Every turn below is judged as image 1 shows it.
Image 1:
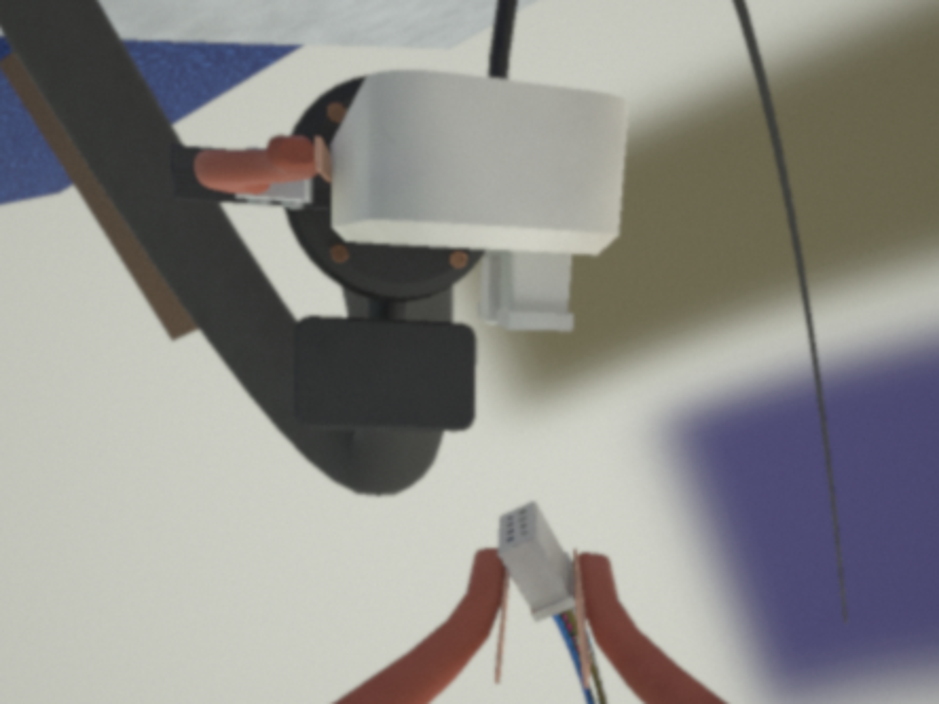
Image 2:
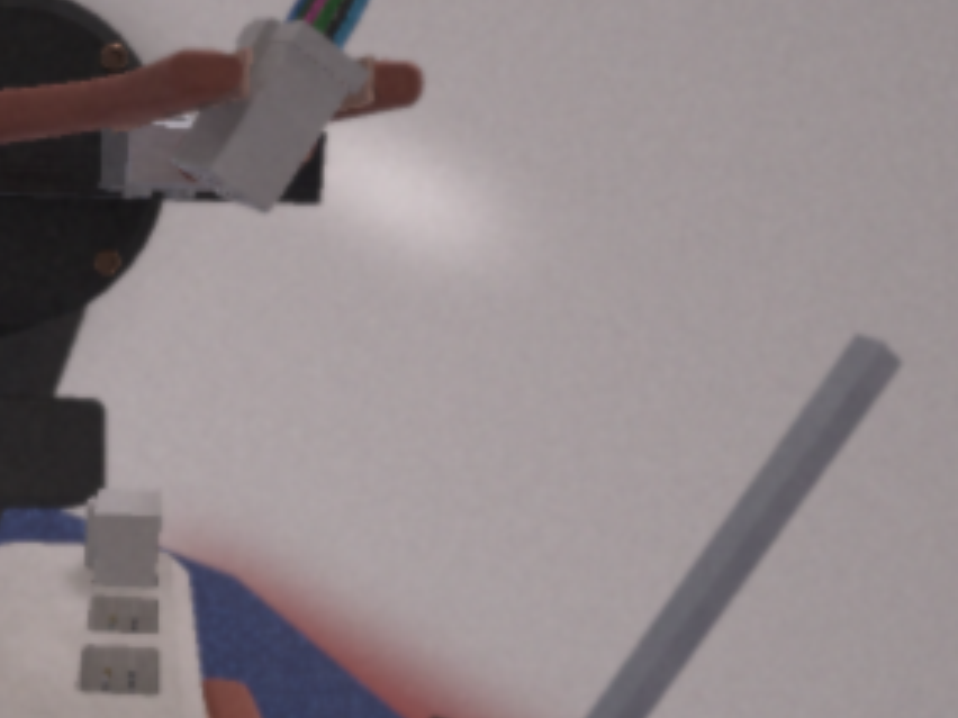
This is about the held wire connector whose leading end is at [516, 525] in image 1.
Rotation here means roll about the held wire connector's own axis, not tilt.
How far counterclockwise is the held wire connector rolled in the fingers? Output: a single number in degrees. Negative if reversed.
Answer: 3
